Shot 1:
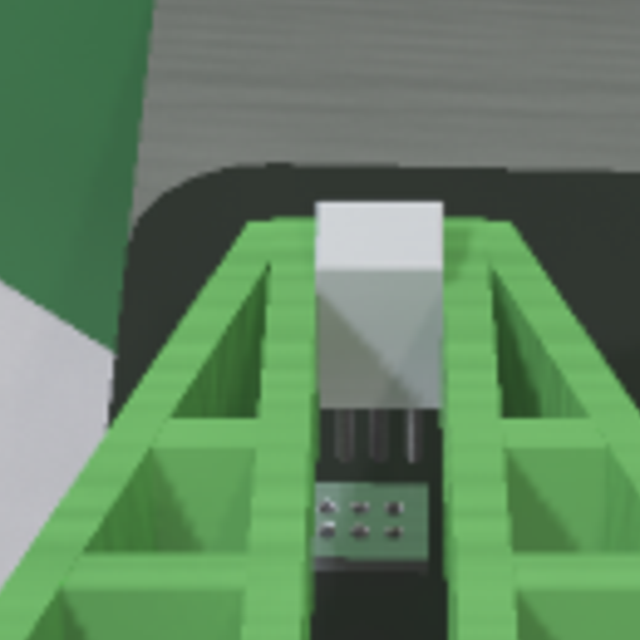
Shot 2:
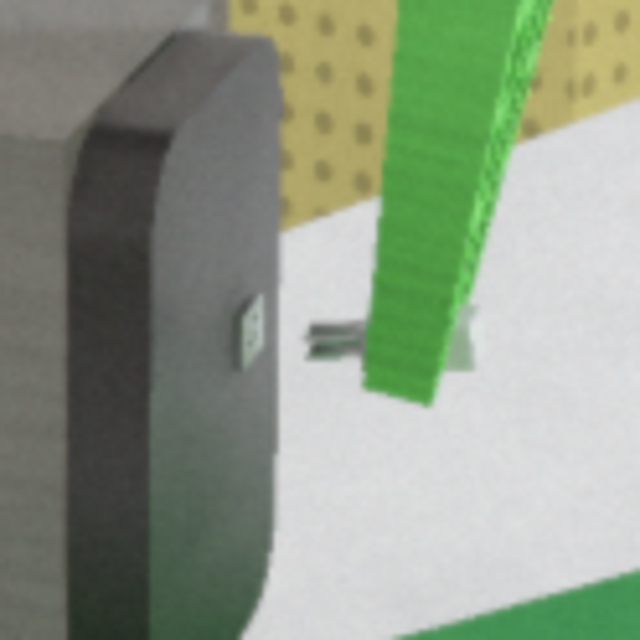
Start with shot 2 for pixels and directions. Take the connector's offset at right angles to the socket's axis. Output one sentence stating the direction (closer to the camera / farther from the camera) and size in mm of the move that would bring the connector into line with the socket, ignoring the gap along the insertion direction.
Move it 1.2 mm farther from the camera.
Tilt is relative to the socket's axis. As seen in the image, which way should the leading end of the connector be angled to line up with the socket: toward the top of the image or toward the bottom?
top
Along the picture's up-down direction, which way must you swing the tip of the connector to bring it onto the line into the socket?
Upward
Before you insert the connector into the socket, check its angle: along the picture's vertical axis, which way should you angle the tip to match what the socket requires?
Up
